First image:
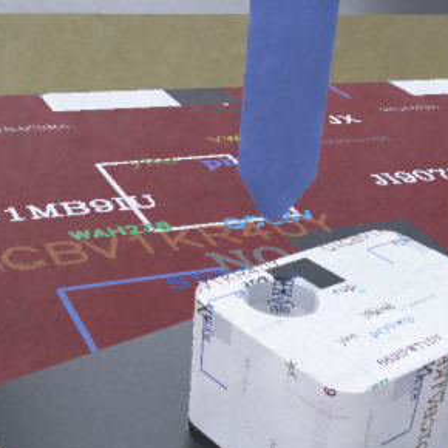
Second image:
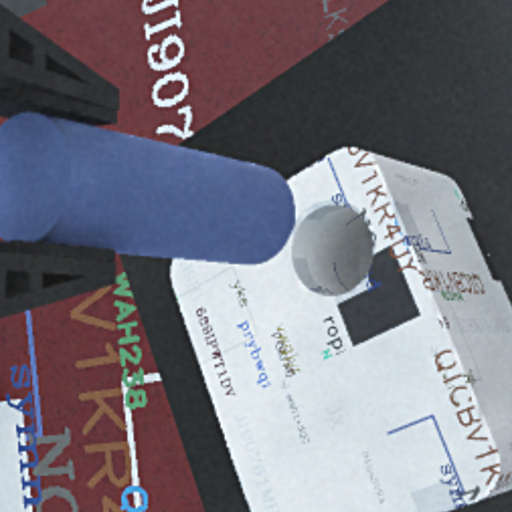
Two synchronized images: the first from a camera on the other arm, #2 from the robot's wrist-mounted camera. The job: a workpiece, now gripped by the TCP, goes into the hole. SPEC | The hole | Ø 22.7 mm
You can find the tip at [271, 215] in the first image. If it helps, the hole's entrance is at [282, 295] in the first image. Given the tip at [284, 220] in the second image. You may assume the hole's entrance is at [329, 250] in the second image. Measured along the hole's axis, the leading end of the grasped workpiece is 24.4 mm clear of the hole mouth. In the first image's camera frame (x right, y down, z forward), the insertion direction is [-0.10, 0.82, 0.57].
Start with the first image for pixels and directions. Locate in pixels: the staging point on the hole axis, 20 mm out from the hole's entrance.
[289, 232]

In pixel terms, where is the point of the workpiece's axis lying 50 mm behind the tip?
[292, 24]

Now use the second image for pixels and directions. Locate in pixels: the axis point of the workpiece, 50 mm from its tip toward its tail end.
[140, 197]

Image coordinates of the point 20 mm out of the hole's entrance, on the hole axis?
[286, 244]

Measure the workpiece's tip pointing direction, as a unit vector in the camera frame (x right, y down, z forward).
[0.63, 0.01, 0.78]

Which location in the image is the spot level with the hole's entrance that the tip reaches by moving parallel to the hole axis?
[337, 229]

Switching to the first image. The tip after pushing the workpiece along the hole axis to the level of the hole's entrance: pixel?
[263, 293]

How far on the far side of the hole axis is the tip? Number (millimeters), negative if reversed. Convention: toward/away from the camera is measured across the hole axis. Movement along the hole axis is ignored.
0.1

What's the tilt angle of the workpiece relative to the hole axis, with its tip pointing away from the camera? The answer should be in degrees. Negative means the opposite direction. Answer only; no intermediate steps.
0.3

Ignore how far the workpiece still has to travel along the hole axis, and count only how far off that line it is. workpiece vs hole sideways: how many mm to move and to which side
5.5 mm, right

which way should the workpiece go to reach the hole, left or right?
right
